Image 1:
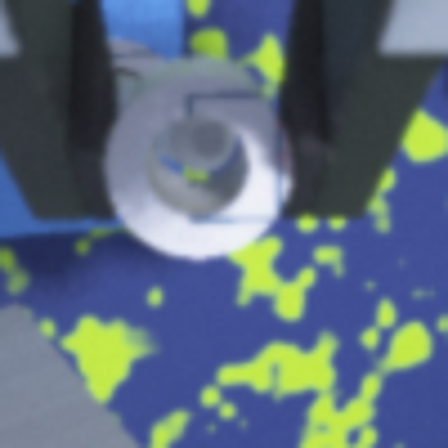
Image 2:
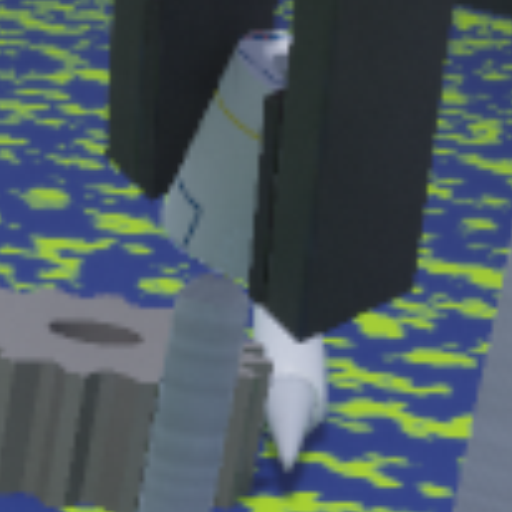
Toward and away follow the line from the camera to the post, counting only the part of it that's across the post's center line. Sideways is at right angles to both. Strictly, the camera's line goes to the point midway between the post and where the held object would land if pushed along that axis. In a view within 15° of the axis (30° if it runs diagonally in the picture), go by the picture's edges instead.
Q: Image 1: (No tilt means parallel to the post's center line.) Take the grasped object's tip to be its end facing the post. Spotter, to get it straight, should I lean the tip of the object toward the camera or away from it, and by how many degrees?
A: Toward the camera, 19°
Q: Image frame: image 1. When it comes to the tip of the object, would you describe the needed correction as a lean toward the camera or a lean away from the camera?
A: Toward
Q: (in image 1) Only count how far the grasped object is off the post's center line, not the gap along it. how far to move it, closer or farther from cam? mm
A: farther, 3.4 mm
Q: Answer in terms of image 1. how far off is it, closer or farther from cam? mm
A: closer, 3.4 mm
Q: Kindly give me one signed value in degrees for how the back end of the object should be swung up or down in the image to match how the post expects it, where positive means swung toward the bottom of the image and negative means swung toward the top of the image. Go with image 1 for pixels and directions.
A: -8°
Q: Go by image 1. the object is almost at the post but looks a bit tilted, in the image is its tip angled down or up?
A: its tip is angled up.
